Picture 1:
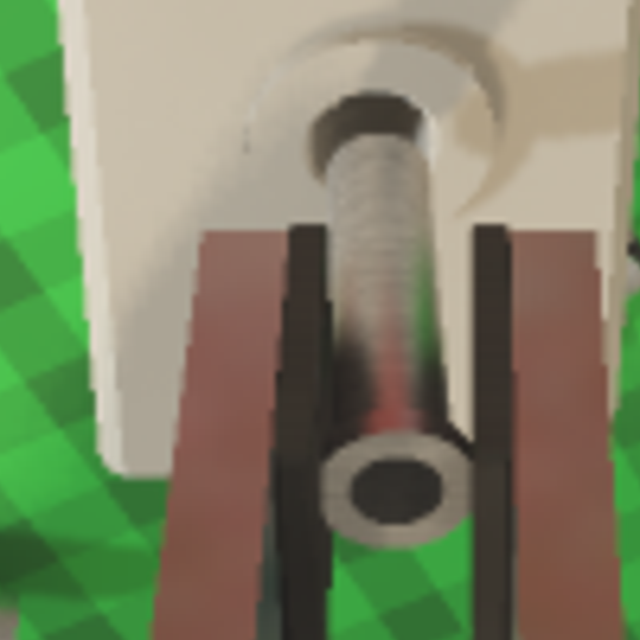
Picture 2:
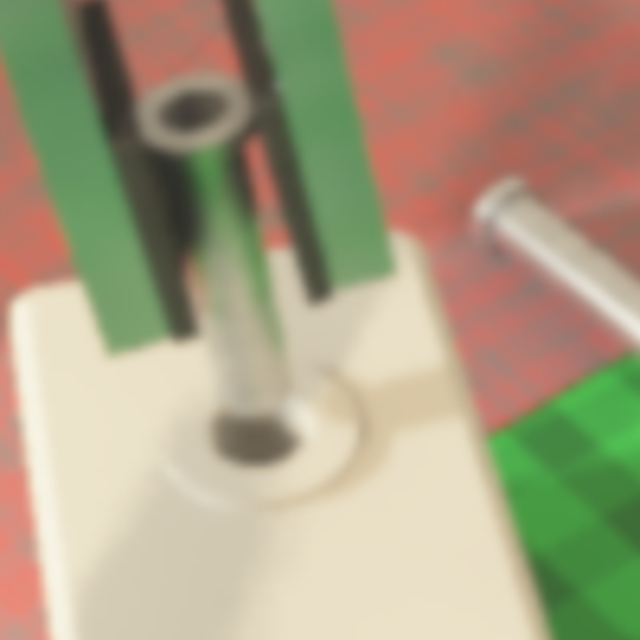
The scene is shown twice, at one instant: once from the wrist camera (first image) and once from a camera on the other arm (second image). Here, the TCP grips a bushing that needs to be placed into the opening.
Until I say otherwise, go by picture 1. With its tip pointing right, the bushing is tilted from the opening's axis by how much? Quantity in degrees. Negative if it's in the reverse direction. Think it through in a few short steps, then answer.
Tip at (378, 175)
20 mm back along its center line: (390, 376)
If it were straight, that would be at (417, 373)
The difference has a component of 27.5 px left
At about 16.66 px/mm, that's 27.5 / 16.66 = 1.7 mm
Its tail end leans asin(1.7 / 20) = 5° that way, so its tip points right
So: 5
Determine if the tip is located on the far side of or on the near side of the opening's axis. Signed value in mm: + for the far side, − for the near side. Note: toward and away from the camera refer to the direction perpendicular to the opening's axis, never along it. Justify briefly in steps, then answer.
Picture 1: tip at (378, 175), opening at (371, 146)
Picture 2: tip at (254, 386), opening at (260, 429)
Let g be the gap along the axis, d the offset away from picture 1's camera, and s the offset to the right in picture 1
s ≈ 0.1 mm
In picture 1 it looks 2.0 mm out along the axis: 0.59 g + 0.8 d = 2.0
In picture 2 it looks 3.7 mm out along the axis: 0.72 g - 0.68 d + 0.16 s = 3.7
Solving: g = 4.4 mm, d = -0.8 mm
So: -0.8
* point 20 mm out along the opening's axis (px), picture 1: (408, 335)
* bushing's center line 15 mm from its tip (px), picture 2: (224, 254)
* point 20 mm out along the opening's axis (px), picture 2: (241, 250)
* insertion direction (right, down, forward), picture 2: [0.01, 0.71, 0.71]
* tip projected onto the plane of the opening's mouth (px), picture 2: (258, 423)
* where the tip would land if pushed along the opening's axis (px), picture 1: (371, 137)
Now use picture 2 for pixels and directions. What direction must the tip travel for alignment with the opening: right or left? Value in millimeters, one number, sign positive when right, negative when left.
0.1
